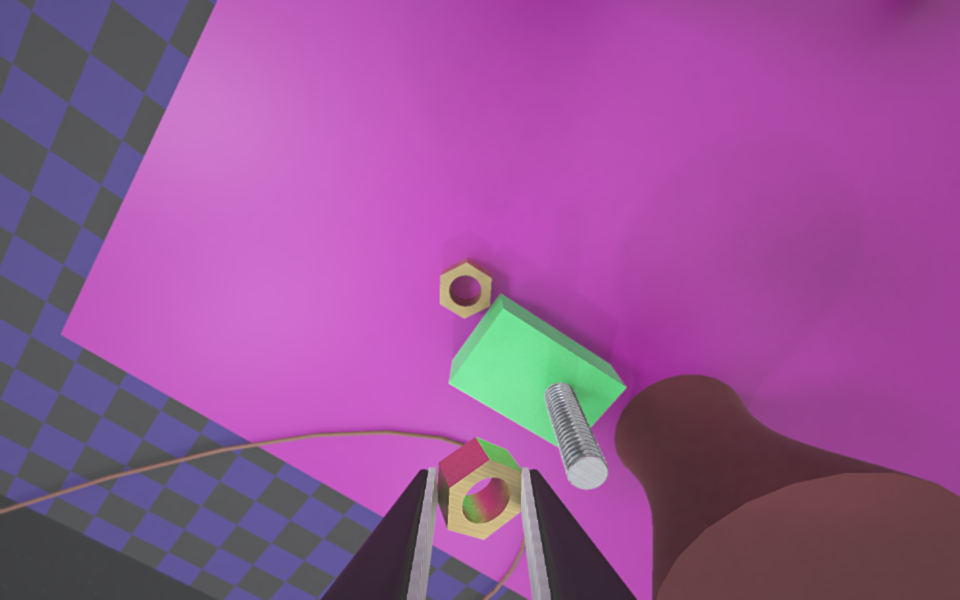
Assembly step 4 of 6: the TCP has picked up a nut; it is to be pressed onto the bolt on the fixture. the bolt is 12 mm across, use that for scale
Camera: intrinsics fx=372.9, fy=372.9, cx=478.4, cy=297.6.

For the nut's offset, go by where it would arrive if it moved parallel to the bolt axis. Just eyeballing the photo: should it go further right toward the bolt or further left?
It should go further right.
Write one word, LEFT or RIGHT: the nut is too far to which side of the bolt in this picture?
LEFT
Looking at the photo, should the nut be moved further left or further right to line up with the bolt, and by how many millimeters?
Further right, 31 mm
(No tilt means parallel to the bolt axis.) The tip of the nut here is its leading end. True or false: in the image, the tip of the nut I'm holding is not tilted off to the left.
False
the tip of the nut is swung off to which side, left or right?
left
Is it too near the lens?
Yes
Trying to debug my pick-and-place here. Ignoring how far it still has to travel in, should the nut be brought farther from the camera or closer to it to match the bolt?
Farther
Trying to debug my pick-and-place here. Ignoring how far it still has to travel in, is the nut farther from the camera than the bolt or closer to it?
Closer
